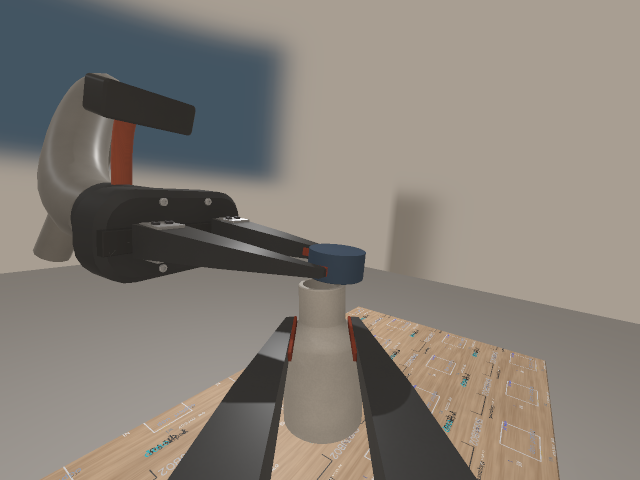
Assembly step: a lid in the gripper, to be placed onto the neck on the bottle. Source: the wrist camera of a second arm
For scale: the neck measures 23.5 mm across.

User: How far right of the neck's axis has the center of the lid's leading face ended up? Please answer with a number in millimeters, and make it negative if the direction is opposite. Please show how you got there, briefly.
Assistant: Leading end at (334, 275), neck at (322, 283)
Gap along the axis ≈ 3.3 mm
Pushed straight on, it lands at (334, 282)
Its miss has a component of 12.9 px right
Scale that way ≈ 1.98 px/mm
Offset = 12.9 / 1.98 = 6.5 mm
Answer: 6.5
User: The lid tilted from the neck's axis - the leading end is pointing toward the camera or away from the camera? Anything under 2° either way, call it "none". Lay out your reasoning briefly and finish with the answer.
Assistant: If it were straight, the lid would be seen about 75° from end-on
It's seen about 74° from end-on
Its back end leans 75 - 74 = 1° toward the camera, so its leading end points away from the camera
Answer: none
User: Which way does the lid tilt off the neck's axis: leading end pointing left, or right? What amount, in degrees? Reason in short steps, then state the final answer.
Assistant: Leading end at (334, 275)
10 mm back along its center line: (336, 256)
If it were straight, that would be at (334, 256)
The difference has a component of 1.9 px right
At about 1.99 px/mm, that's 1.9 / 1.99 = 1.0 mm
Its back end leans asin(1.0 / 10) = 6° that way, so its leading end points left
Answer: left, 6°
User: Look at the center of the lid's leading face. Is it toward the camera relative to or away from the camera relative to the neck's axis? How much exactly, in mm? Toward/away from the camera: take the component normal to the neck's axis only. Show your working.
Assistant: Leading end at (334, 275), neck at (322, 283)
Gap along the axis ≈ 3.3 mm
Pushed straight on, it lands at (334, 282)
Its miss has a component of 1.2 px away from the camera
Scale that way ≈ 0.56 px/mm
Offset = 1.2 / 0.56 = 2.1 mm
Answer: away, 2.1 mm
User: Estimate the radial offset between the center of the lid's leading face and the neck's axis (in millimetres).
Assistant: 6.9 mm
